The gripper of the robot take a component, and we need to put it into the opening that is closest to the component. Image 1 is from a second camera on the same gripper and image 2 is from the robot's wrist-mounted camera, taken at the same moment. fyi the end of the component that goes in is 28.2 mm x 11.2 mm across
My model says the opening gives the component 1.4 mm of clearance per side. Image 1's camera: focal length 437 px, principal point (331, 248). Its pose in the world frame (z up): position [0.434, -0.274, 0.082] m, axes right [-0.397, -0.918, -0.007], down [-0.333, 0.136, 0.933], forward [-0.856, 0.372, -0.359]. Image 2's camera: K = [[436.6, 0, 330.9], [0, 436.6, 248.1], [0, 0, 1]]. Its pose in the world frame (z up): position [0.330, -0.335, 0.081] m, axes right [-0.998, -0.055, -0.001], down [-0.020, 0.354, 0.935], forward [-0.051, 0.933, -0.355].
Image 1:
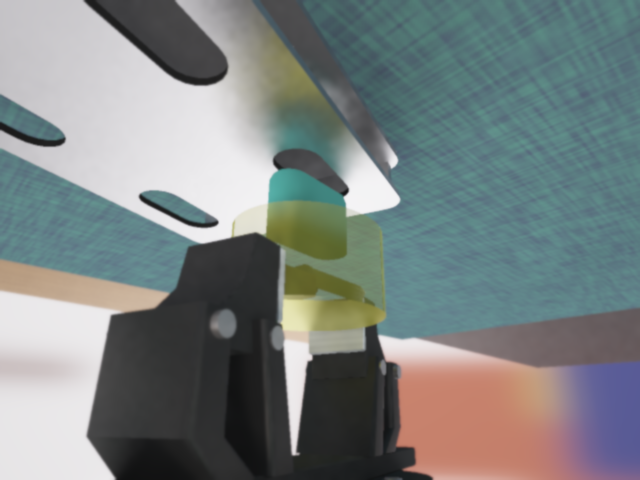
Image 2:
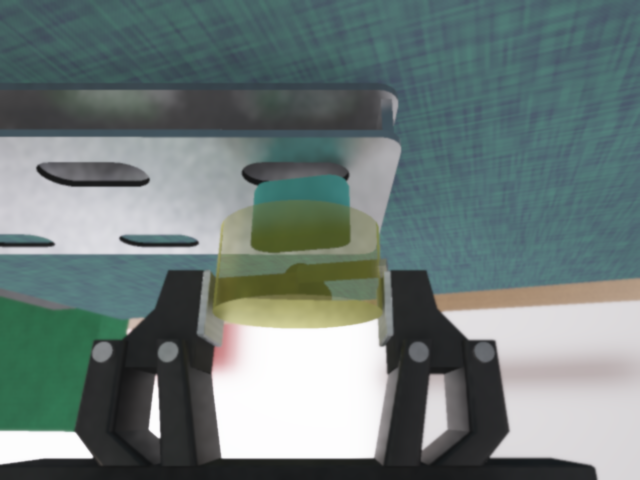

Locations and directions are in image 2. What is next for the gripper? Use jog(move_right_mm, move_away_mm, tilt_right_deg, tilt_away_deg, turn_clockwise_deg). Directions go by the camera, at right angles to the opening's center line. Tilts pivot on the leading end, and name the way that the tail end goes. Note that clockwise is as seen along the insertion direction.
jog(-1.8, -1.9, 0, 0, 13)
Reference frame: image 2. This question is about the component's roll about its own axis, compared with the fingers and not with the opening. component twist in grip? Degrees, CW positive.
-12.5°
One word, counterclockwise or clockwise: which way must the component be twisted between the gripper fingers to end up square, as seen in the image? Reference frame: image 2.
clockwise
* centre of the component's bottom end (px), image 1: (309, 189)
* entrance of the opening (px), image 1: (313, 177)
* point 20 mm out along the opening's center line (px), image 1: (311, 241)
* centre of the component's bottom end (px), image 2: (301, 187)
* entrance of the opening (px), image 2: (295, 175)
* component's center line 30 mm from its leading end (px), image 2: (298, 286)
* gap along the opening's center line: 0.0028 m
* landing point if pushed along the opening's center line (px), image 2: (301, 178)
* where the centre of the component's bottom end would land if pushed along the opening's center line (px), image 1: (309, 181)
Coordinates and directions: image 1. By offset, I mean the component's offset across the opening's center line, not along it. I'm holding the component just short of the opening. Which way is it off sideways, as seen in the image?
Left.
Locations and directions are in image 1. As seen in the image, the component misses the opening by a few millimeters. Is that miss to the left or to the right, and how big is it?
To the left, 0.9 mm
